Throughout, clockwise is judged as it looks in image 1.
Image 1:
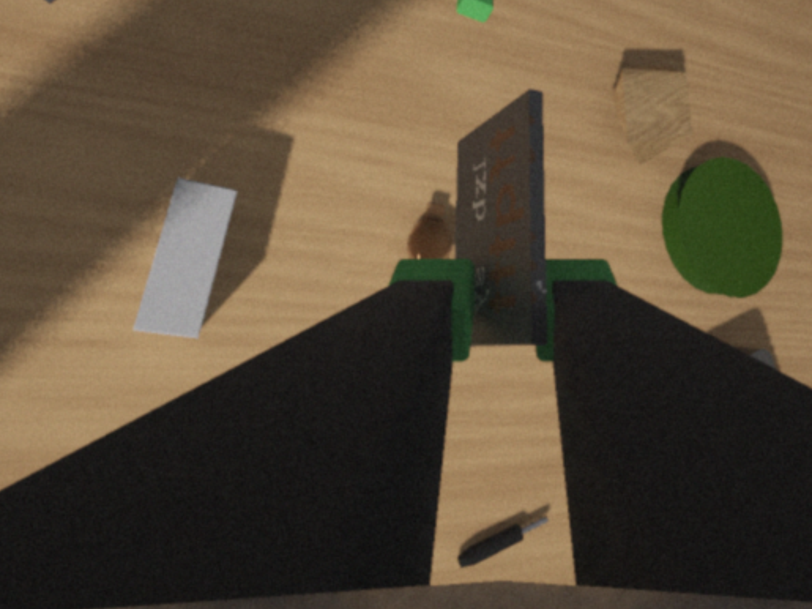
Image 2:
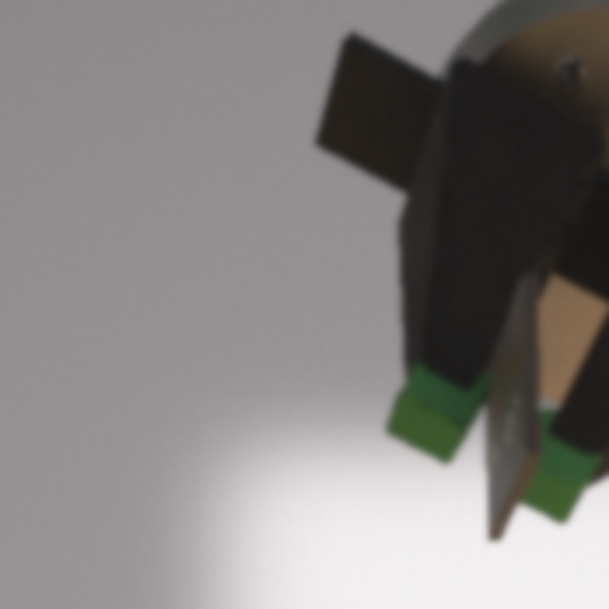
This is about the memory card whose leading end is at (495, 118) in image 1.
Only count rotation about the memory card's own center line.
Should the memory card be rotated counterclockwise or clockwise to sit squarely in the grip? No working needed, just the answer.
counterclockwise
